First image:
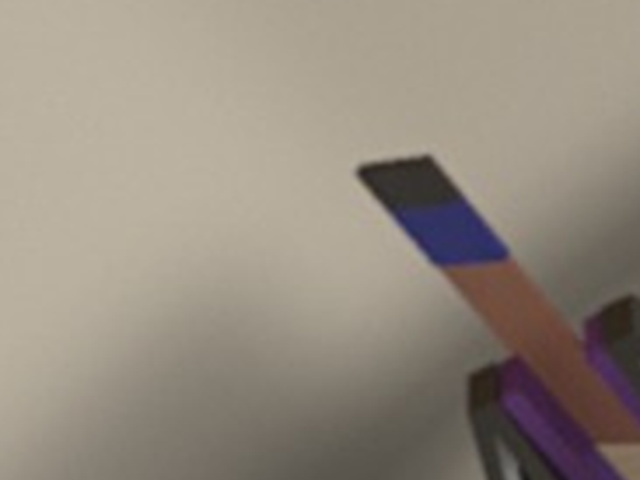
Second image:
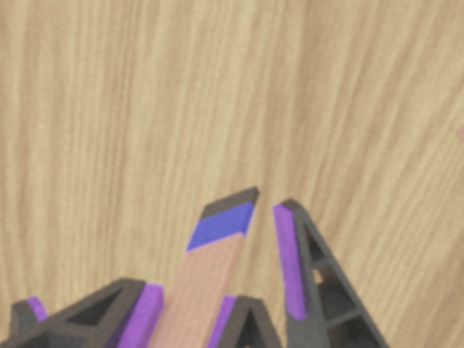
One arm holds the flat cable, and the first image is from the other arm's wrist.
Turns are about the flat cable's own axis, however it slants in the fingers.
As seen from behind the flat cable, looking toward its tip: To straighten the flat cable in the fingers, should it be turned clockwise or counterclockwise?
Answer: Clockwise
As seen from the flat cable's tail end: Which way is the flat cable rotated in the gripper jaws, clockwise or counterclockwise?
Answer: Counterclockwise
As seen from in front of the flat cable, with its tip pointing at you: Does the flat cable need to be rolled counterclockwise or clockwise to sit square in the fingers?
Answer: Counterclockwise
